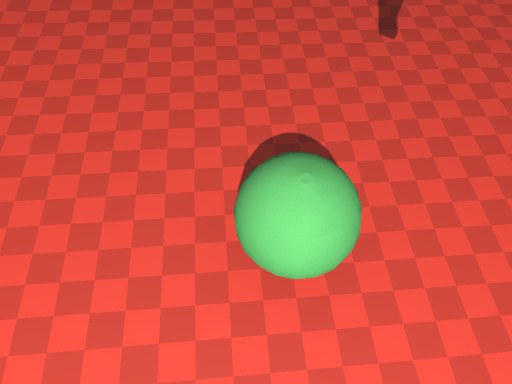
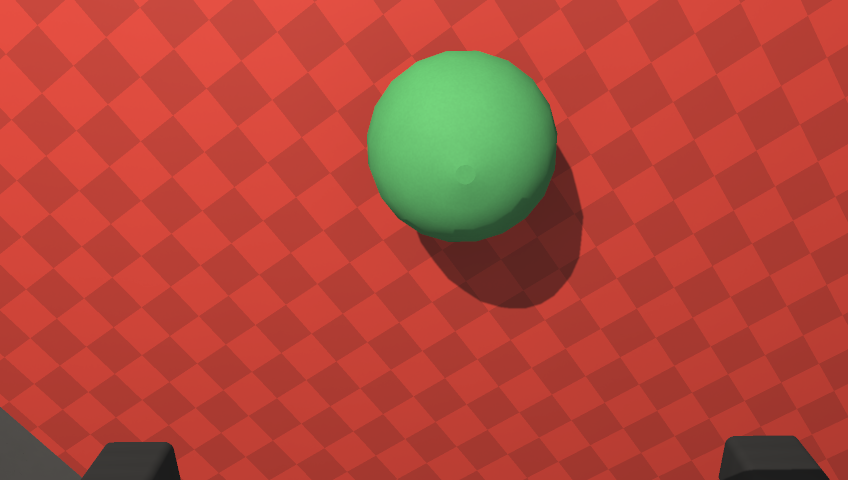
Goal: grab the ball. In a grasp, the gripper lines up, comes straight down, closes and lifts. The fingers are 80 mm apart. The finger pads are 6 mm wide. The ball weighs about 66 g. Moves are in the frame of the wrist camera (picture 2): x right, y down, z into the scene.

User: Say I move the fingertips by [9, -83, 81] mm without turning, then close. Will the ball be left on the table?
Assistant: Yes
